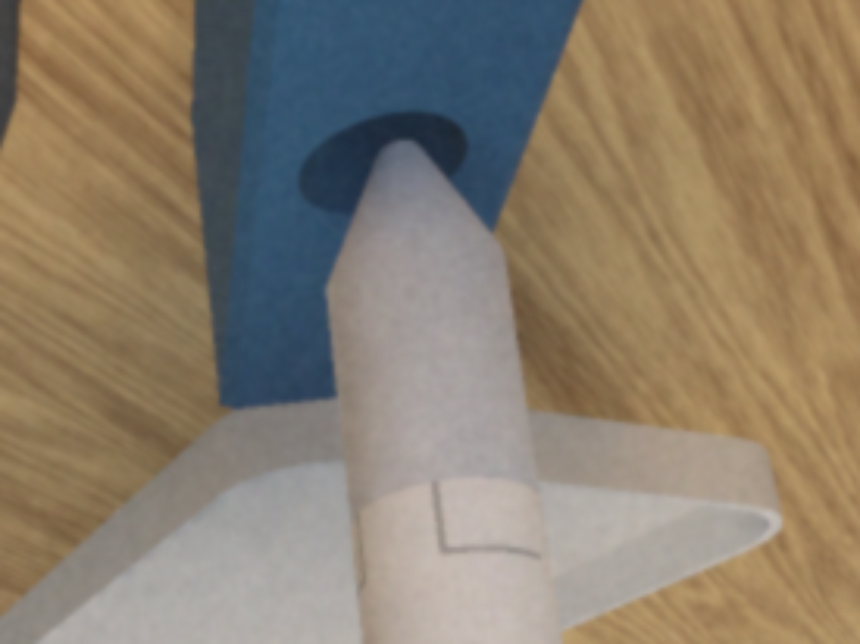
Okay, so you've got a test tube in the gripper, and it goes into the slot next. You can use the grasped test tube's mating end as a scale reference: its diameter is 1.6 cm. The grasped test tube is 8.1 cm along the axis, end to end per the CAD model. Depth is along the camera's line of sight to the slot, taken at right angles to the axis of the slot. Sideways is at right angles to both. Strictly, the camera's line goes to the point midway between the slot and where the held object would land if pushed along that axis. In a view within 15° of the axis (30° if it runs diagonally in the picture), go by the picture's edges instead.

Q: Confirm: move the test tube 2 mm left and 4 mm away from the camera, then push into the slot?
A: Not yet. Swing the test tube's back end 3° away from the camera, pivoting on its tip. Then make that move, and slide it straight in.
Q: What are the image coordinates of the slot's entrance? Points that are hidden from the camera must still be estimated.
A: (381, 165)
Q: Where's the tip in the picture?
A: (398, 154)
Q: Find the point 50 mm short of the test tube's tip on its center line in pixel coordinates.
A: (457, 623)
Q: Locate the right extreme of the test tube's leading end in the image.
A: (420, 148)
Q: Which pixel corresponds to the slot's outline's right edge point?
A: (468, 143)
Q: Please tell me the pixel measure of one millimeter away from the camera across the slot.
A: 5.7
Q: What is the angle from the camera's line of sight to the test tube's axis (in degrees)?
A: 53°
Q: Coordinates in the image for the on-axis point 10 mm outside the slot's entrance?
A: (393, 251)
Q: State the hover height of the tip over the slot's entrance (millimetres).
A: 2 mm
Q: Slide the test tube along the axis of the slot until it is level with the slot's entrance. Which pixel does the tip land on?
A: (396, 140)
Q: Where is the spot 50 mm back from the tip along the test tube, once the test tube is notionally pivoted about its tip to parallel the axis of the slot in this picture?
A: (468, 632)
